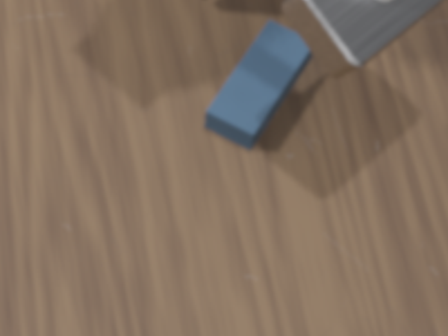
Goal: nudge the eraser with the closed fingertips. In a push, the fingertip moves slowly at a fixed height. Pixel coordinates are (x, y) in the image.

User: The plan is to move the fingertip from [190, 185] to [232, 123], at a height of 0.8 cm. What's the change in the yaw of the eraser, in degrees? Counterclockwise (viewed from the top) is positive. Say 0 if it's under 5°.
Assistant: 0
